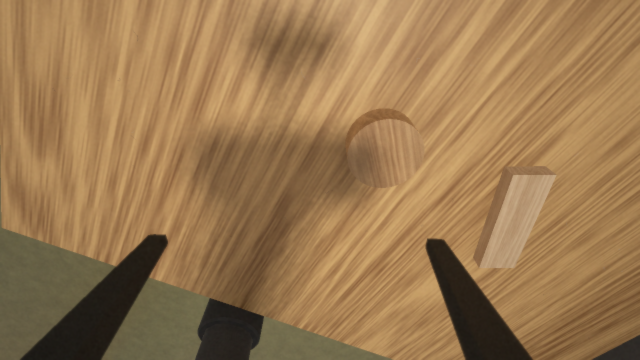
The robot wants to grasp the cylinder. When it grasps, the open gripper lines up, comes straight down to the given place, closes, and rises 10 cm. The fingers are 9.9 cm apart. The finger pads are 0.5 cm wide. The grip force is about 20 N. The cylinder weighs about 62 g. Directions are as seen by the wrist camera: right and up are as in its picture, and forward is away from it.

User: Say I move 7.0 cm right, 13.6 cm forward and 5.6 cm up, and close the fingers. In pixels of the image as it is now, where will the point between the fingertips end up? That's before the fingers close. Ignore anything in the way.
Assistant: [392, 140]

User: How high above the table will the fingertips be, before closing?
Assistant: 3.8 cm

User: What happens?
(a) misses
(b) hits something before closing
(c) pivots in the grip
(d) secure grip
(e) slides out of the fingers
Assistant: a
